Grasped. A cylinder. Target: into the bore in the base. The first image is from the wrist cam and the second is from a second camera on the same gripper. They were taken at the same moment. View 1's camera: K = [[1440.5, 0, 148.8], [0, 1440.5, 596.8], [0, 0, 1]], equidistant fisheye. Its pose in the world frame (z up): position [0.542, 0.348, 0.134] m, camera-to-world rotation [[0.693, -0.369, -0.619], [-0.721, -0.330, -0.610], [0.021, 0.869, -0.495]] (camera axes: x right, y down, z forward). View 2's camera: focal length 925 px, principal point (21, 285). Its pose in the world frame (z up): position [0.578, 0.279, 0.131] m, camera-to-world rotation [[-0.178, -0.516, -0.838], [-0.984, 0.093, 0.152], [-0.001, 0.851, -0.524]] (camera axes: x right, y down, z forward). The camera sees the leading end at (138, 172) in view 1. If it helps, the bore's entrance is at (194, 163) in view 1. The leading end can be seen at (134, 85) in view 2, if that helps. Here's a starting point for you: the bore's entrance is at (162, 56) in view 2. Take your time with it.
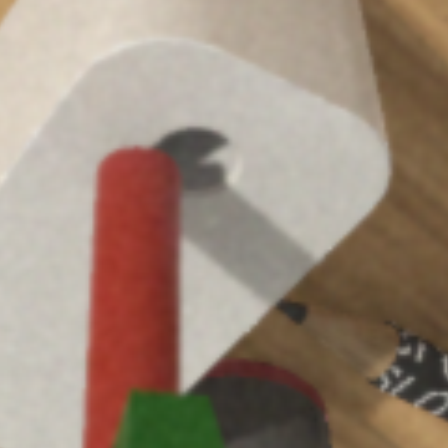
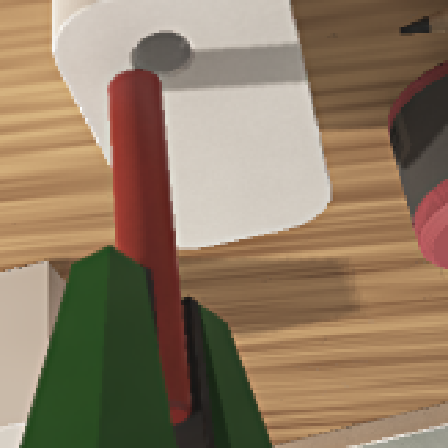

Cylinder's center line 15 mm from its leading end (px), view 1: (135, 288)
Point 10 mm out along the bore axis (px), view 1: (198, 235)
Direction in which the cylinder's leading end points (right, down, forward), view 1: [0.01, -0.88, 0.48]
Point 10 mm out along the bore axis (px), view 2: (168, 106)
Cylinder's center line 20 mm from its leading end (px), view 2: (142, 193)
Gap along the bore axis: 0.002 m
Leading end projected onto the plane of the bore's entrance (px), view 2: (133, 74)
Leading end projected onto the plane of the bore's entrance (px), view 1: (137, 157)
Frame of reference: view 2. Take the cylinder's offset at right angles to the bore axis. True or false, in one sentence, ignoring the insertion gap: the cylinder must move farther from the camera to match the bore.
False, it must not move farther from the camera.
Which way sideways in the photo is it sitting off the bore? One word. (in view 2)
left
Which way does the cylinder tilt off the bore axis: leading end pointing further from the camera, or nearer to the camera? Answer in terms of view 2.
Nearer
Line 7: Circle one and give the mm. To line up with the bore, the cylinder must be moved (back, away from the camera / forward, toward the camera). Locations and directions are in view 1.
Back, away from the camera, 1 mm
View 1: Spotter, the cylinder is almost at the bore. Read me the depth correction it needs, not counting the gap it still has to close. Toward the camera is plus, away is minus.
-1 mm
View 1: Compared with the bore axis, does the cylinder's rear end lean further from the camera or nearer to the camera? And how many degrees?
1.1° further
